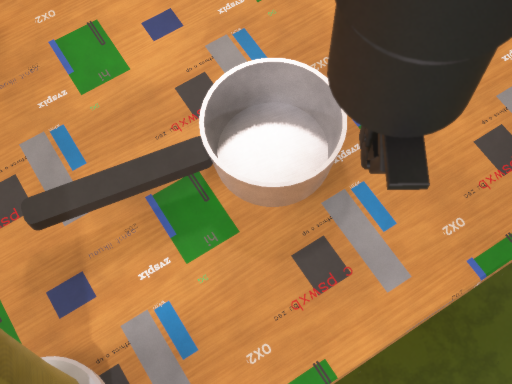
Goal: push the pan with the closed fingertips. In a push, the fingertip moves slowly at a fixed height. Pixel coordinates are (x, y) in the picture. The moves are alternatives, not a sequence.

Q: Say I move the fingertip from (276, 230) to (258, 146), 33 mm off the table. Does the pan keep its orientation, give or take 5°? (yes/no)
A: yes

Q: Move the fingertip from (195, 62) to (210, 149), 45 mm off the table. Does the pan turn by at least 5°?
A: Yes.

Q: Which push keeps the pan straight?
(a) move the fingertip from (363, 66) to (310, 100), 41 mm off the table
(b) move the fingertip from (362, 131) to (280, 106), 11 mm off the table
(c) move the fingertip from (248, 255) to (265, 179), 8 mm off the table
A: (a)

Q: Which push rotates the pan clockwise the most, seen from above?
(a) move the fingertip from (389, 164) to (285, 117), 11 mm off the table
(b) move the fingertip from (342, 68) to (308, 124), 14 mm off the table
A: (b)
